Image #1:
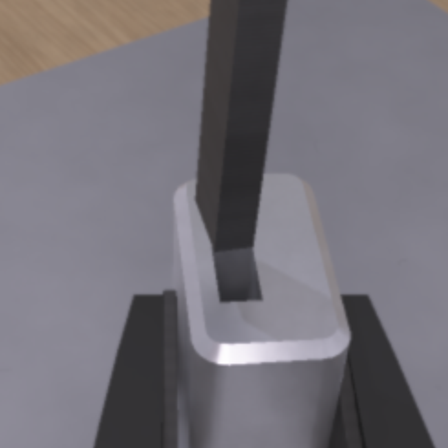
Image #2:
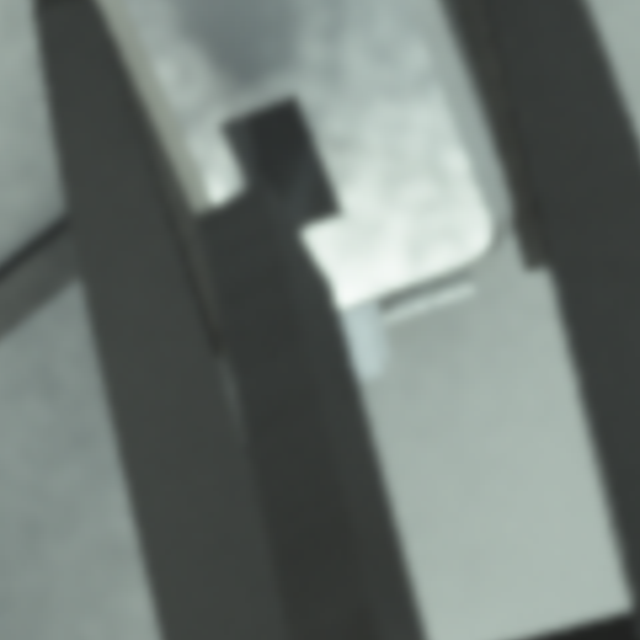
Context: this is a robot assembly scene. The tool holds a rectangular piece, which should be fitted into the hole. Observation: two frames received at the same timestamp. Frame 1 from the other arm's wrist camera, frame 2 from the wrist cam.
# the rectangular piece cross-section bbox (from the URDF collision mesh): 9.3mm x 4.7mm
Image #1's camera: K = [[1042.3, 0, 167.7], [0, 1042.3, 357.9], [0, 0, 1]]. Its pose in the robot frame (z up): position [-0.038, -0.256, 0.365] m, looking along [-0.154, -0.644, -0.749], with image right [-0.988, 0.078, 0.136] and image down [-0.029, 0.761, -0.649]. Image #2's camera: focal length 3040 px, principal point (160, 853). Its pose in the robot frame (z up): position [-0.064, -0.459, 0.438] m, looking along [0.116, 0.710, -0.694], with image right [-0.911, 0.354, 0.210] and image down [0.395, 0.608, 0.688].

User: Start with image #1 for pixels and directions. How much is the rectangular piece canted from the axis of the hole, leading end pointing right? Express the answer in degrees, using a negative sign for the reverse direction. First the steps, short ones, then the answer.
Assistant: Leading end at (223, 224)
20 mm back along its center line: (238, 79)
If it were straight, that would be at (231, 79)
The difference has a component of 7.1 px right
At about 9.63 px/mm, that's 7.1 / 9.63 = 0.7 mm
Its tail end leans asin(0.7 / 20) = 2° that way, so its leading end points left
Answer: -2

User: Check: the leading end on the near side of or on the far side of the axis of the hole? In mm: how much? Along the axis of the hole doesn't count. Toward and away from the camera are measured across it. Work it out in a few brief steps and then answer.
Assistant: Image #1: leading end at (223, 224), hole at (236, 273)
Image #2: leading end at (265, 247), hole at (282, 169)
Let g be the gap along the axis, d the offset away from image #1's camera, and s the offset to the right in image #1
s ≈ -1.9 mm
In image #1 it looks 5.6 mm out along the axis: 0.71 g + 0.7 d + 0.01 s = 5.6
In image #2 it looks 4.3 mm out along the axis: 0.57 g - 0.82 d - 0.01 s = 4.3
Solving: g = 7.7 mm, d = 0.2 mm
Answer: 0.2 mm to the far side

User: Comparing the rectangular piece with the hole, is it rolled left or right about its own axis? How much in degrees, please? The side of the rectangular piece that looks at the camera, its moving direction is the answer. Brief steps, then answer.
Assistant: Across its leading end, its midline runs from (204, 226) to (242, 221)
Matched to the hole, that would run from (203, 224) to (243, 223)
So it's rolled about 8° right
Answer: 8° right
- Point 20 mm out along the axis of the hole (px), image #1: (245, 142)
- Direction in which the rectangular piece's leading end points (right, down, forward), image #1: [-0.04, 0.65, 0.75]
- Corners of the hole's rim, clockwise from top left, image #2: (217, 123), (296, 93), (346, 214), (269, 242)
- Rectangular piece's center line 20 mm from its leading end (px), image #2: (314, 451)
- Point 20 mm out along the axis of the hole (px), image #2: (320, 366)
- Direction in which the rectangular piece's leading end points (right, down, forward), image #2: [-0.12, -0.72, 0.69]
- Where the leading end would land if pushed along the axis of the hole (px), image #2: (252, 174)
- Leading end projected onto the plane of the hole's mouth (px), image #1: (220, 271)
